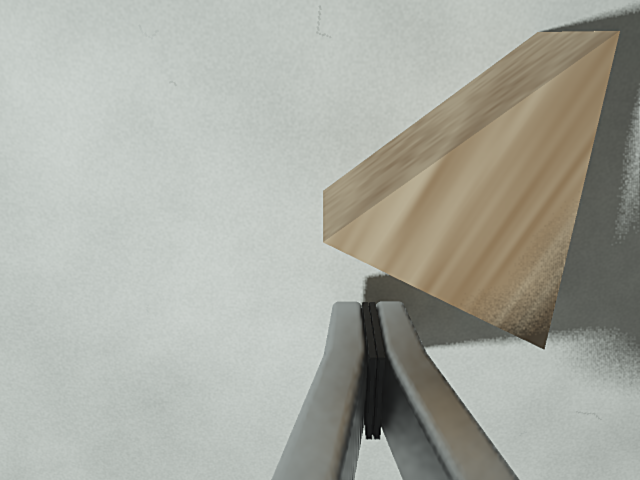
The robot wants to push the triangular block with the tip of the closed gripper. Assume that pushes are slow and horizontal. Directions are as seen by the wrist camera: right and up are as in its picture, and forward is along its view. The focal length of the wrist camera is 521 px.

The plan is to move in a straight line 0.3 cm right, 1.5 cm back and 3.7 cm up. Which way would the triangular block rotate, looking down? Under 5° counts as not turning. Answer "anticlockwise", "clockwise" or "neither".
clockwise

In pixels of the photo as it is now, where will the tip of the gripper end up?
(386, 166)

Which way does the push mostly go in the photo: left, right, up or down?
up

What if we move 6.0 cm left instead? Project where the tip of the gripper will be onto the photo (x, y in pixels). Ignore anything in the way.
(99, 339)
